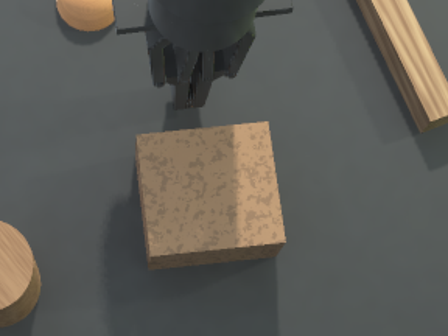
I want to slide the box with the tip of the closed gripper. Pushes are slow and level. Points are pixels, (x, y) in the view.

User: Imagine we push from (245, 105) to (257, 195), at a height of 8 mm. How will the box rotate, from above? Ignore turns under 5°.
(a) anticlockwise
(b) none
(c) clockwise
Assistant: c
